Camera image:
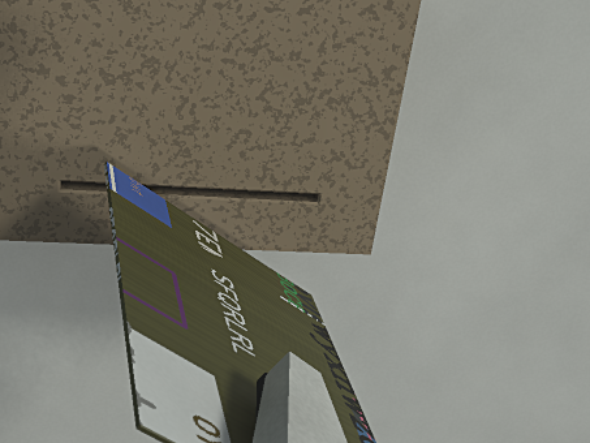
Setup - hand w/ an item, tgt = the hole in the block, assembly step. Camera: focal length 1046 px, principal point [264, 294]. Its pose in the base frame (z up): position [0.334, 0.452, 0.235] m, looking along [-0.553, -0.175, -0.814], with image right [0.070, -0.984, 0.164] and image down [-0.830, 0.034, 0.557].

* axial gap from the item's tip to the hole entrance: 9.4 mm
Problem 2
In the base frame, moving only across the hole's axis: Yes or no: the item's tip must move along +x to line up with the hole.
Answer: yes
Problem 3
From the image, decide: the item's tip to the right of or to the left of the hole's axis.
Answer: right
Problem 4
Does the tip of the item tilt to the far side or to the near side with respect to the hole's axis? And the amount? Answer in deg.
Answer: 1 degree to the near side
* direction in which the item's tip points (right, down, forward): [-0.18, -0.49, 0.85]
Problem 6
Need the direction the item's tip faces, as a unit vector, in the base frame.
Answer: [-0.08, 0.01, -1.00]
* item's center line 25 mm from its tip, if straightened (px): [231, 291]
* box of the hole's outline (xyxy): [62, 182, 316, 202]
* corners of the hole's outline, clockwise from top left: [63, 182], [316, 194], [315, 202], [62, 190]
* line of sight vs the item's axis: 27 degrees
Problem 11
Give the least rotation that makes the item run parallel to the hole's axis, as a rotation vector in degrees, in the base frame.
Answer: [0, 1, 0]
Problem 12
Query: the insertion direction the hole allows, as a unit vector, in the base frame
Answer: [-0.08, 0.01, -1.00]
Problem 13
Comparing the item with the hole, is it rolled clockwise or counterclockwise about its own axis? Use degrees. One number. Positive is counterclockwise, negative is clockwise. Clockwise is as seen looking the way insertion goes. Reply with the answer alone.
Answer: -32
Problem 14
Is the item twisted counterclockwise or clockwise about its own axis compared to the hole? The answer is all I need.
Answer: clockwise
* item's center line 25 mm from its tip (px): [231, 292]
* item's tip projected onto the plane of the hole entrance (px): [207, 214]
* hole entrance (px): [192, 192]
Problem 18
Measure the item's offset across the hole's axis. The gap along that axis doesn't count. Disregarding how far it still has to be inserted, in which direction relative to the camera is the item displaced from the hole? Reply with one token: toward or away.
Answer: away
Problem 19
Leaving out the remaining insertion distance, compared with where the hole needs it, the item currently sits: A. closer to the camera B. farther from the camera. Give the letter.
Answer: B
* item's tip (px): [213, 233]
